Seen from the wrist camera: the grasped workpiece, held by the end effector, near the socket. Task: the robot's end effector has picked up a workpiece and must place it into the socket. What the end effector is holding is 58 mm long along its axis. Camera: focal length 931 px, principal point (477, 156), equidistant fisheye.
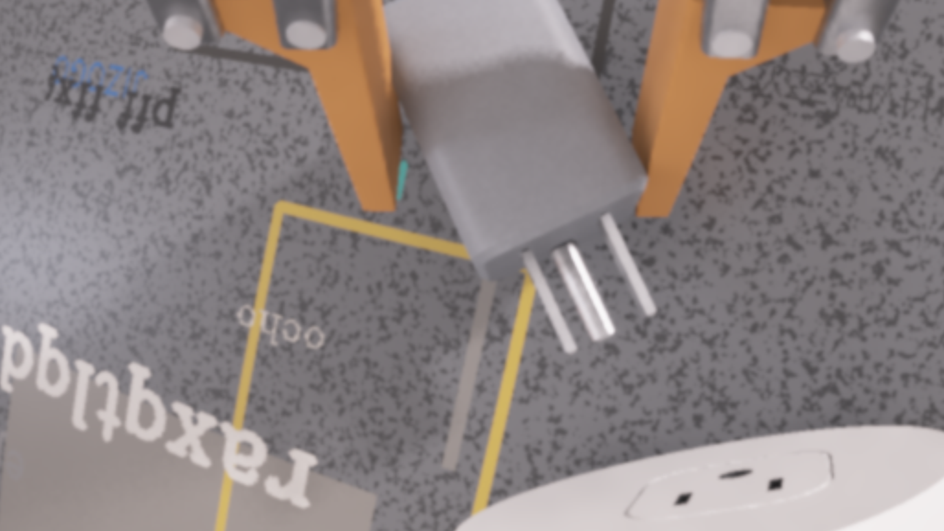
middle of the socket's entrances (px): (732, 483)
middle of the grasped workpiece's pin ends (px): (608, 336)
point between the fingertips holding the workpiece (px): (516, 170)
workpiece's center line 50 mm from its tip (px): (474, 54)
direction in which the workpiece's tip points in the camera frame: [0.41, 0.88, -0.24]
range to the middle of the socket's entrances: 13.4 cm
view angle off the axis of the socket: 78 degrees
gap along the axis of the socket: 23.4 mm
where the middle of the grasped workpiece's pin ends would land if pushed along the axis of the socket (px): (634, 485)
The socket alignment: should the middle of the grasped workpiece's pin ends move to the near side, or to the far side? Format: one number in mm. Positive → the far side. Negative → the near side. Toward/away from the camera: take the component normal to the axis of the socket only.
-11.5
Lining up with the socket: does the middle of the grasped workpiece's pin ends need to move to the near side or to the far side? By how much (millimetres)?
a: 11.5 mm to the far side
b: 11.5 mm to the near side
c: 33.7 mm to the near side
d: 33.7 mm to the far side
b
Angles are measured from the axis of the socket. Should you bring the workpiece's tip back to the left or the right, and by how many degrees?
The left, 15°
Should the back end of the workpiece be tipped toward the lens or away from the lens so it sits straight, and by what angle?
Toward the lens, 2°
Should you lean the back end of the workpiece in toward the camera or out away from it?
toward
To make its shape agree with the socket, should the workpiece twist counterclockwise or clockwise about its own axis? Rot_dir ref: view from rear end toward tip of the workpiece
clockwise
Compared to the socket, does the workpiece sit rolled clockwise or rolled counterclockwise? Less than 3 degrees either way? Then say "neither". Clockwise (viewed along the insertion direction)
counterclockwise
